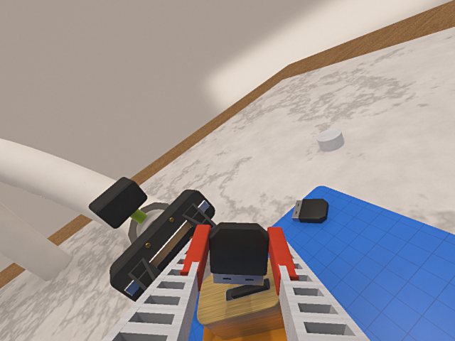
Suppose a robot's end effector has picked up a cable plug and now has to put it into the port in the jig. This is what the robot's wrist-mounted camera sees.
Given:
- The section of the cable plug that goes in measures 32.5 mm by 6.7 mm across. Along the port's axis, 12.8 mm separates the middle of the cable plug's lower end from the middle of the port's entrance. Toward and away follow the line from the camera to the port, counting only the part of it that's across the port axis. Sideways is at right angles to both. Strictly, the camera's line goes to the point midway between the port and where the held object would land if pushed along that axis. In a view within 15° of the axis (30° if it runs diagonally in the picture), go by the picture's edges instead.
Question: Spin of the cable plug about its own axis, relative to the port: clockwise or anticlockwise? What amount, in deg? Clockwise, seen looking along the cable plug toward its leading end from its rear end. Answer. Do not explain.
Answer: 1 degree anticlockwise

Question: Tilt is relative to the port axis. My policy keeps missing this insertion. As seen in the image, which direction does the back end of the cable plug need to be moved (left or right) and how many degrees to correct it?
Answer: Left, 30 degrees

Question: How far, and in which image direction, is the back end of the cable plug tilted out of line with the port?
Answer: 30° to the right

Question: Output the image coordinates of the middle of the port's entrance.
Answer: (247, 289)

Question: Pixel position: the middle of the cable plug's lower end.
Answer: (238, 280)

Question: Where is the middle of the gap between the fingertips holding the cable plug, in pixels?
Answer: (238, 234)

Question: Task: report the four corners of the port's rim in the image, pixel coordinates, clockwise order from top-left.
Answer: (226, 290), (268, 277), (270, 289), (226, 301)

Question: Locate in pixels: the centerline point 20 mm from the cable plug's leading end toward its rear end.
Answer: (238, 255)

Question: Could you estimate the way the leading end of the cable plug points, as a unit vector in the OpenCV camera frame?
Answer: [0.01, 0.95, 0.30]

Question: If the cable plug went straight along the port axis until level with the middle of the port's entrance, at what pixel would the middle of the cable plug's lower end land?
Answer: (246, 289)

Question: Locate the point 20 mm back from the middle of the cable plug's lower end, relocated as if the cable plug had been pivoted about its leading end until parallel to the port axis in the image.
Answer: (223, 263)
